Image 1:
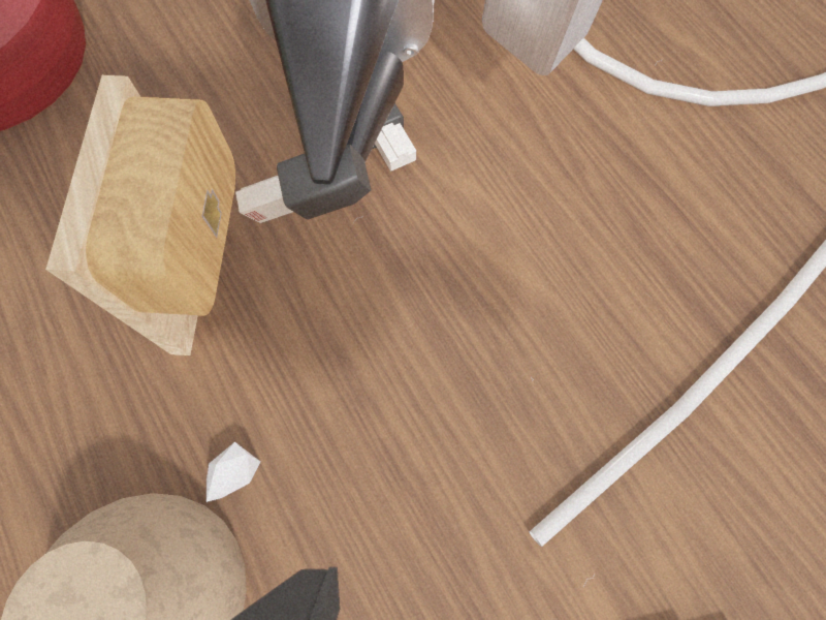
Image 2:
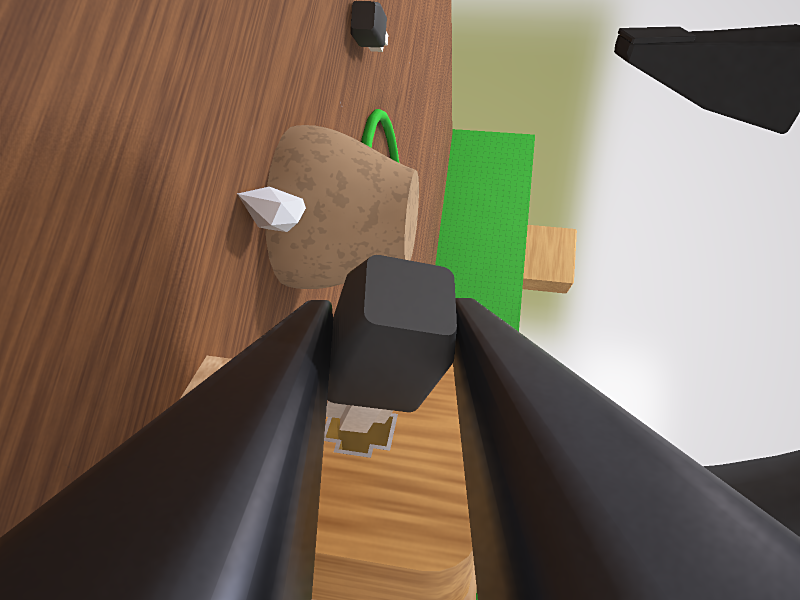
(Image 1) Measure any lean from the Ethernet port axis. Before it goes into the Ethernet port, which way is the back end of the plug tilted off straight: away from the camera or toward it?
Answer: The back end is tilted 10° toward the camera.

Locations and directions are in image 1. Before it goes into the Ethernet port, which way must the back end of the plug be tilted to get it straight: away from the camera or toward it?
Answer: The back end must be tilted 10° away from the camera.

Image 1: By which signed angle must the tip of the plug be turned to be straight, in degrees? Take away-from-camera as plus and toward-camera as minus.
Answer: -10°

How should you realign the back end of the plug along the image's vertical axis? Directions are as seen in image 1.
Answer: Tilt it down

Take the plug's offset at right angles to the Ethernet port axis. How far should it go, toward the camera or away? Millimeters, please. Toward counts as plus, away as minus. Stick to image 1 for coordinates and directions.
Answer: +1.1 mm

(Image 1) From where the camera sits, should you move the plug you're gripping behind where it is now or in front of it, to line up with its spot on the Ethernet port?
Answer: In front

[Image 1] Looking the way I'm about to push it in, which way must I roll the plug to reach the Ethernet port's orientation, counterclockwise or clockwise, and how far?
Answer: Clockwise, 11°.

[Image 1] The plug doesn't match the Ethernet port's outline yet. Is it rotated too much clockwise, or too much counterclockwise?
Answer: It's rotated too much counterclockwise.

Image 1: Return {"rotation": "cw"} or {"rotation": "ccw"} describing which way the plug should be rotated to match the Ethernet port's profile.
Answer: {"rotation": "cw"}

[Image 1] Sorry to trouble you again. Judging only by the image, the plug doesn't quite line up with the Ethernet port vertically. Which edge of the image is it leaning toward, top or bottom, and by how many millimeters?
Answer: Top, 2.4 mm
